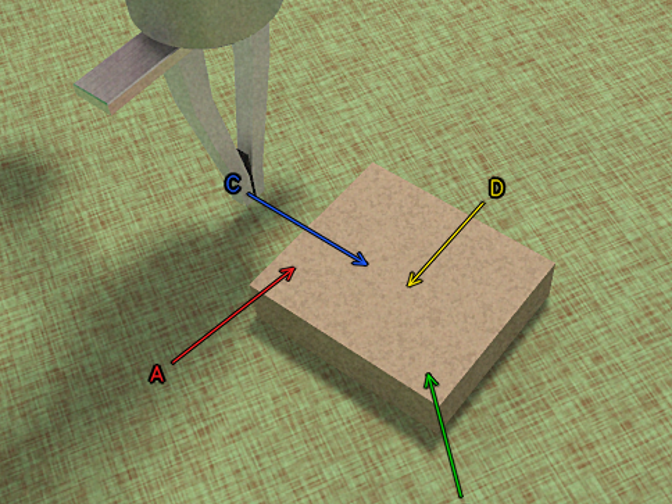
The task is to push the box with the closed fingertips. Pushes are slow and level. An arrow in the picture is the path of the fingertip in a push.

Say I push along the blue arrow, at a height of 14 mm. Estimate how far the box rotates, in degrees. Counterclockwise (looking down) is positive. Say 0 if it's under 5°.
0
